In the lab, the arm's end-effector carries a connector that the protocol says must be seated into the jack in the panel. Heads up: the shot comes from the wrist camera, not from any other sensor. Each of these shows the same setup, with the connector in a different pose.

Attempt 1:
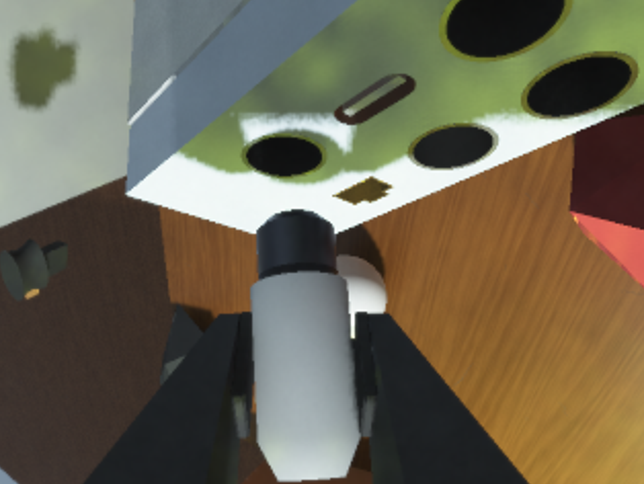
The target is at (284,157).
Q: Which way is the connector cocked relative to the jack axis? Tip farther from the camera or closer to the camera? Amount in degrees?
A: 0°
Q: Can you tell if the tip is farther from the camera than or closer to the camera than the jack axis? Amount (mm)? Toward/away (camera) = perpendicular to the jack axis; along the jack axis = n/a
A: Closer, 4.5 mm

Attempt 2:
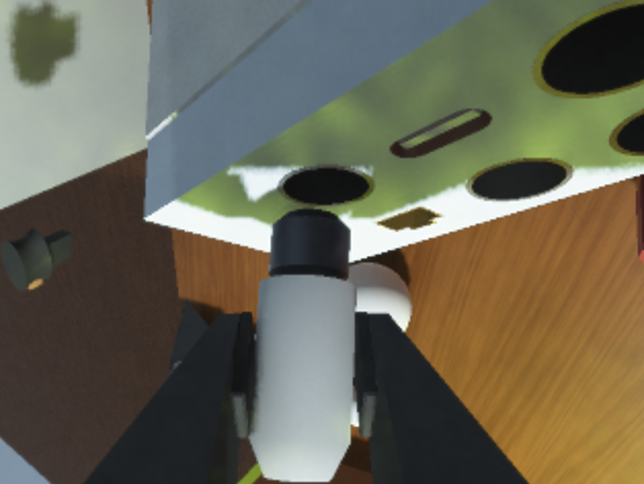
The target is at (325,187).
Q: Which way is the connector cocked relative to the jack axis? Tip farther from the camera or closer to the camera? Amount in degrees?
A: 0°
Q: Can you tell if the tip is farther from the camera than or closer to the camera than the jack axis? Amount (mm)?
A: Farther, 5.3 mm

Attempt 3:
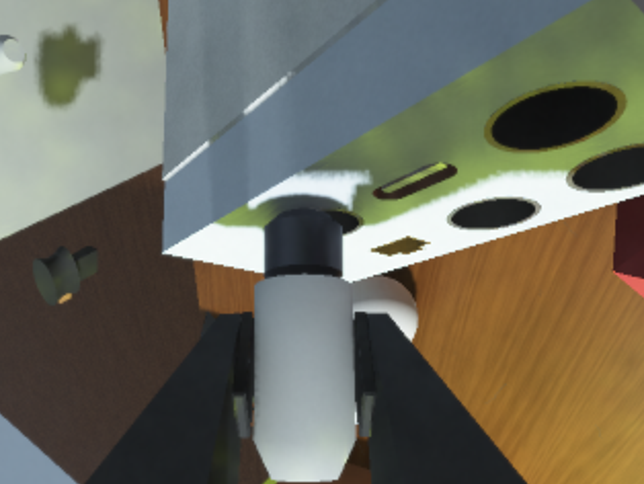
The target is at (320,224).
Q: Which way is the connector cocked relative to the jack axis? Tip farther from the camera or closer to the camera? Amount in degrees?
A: 0°
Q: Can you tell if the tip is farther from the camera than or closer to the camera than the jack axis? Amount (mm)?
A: Closer, 8.0 mm

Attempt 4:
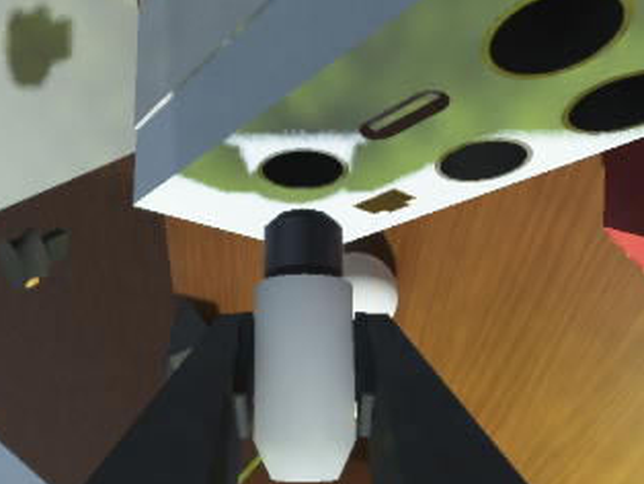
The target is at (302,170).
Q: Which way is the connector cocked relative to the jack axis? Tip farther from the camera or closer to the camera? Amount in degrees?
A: 0°
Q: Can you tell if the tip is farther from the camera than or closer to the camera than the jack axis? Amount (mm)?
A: 0.0 mm

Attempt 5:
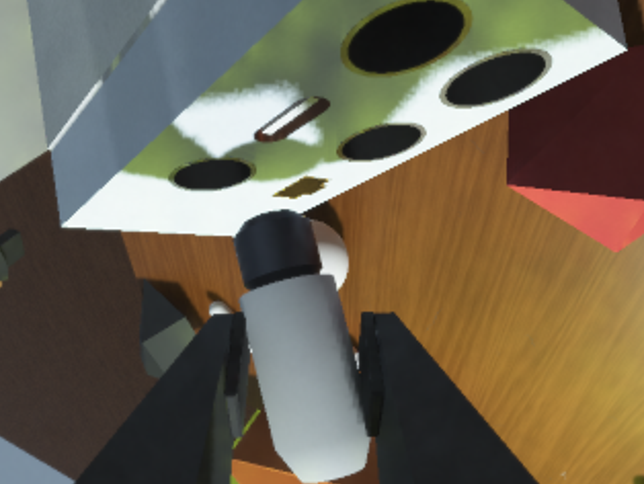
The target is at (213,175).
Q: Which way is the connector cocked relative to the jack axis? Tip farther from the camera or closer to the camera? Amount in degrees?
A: Farther, 1°
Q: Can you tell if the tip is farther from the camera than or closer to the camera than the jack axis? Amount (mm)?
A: Closer, 7.5 mm

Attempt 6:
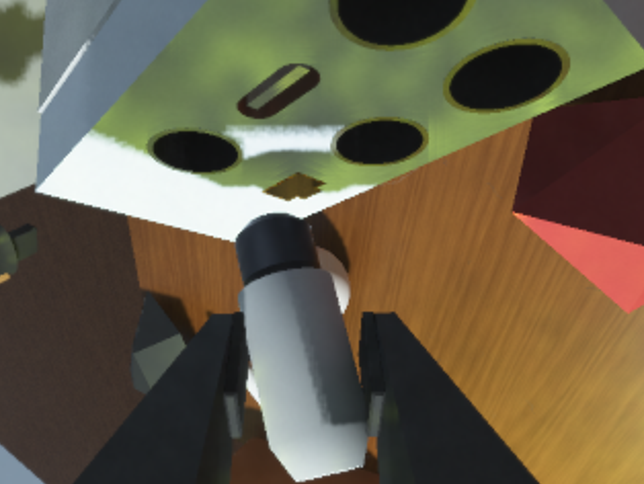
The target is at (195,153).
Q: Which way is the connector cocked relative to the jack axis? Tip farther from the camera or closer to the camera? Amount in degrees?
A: Farther, 8°
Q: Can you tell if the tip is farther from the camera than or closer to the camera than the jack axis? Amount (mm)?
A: Farther, 4.8 mm
